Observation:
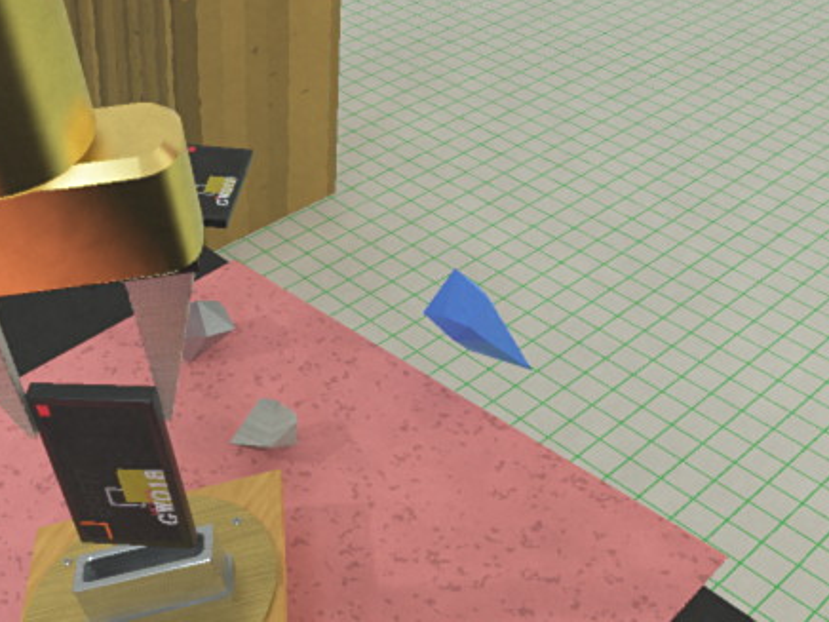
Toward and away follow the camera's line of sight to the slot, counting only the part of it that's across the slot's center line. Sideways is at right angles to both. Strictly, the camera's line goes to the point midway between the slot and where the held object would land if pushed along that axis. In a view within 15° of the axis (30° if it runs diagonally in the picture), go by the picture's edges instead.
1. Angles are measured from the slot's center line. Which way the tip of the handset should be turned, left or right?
It should be turned to the right.
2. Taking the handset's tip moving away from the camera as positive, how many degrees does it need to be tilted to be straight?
-11.5°
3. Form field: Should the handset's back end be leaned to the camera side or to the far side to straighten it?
The back end should be leaned 11.5° to the far side.
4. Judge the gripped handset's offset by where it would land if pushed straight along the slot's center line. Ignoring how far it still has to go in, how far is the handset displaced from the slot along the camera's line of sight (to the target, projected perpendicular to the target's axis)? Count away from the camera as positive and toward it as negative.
-5 mm
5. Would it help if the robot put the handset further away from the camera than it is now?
Yes
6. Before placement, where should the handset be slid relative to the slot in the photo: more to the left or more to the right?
It should be slid more to the left.
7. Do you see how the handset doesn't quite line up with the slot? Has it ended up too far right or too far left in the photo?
It's ended up too far right.
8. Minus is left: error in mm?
2 mm
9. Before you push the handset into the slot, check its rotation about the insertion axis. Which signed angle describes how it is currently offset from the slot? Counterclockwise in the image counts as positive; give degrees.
-11.7°
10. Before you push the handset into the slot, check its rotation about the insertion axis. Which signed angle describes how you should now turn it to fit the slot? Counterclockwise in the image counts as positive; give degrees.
+11.7°
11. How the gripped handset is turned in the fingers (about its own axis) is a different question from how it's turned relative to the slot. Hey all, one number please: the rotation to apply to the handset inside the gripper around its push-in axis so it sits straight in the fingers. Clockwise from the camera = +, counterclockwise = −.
-11.7°
